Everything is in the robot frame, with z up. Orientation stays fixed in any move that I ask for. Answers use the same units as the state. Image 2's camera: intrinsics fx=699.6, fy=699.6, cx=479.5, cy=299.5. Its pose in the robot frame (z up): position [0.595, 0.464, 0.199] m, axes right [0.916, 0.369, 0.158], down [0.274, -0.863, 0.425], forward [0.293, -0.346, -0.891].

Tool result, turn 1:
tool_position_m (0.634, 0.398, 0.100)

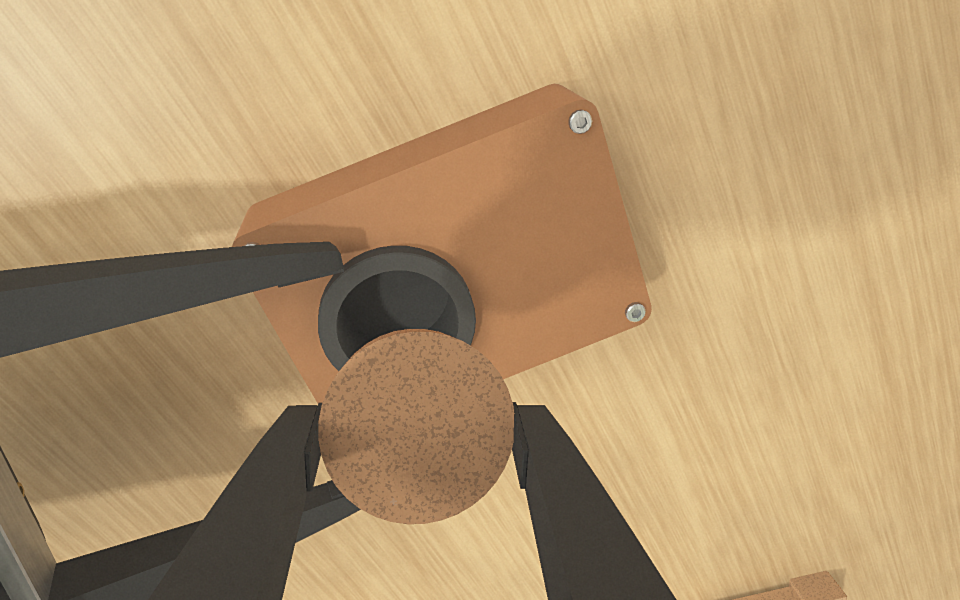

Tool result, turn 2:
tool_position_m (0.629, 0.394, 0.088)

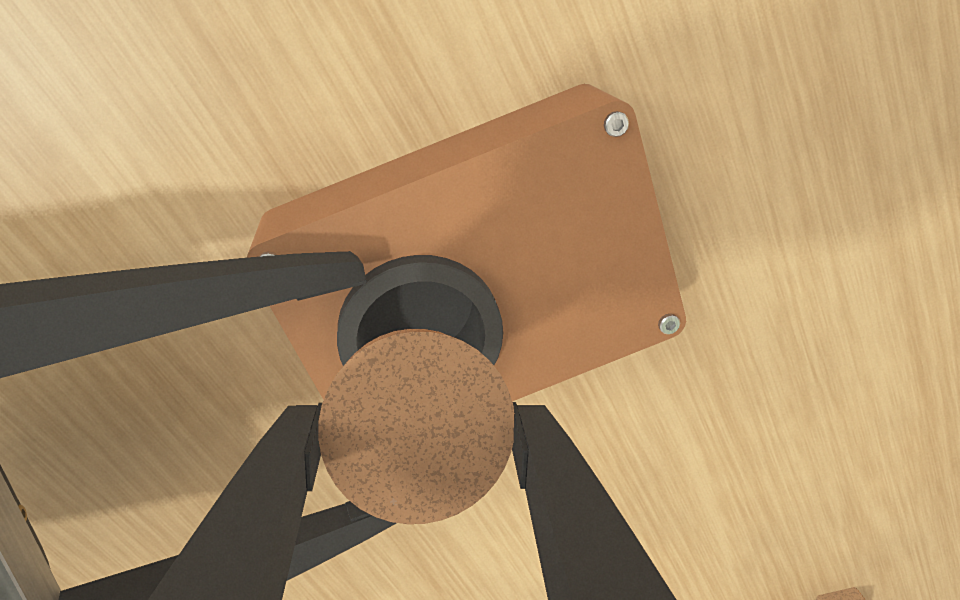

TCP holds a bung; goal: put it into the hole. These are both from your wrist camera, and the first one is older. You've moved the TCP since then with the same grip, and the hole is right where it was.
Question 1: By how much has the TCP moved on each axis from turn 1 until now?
(-0.005, -0.004, -0.012)
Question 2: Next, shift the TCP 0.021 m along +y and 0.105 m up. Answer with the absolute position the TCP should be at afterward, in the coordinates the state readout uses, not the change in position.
(0.629, 0.415, 0.193)
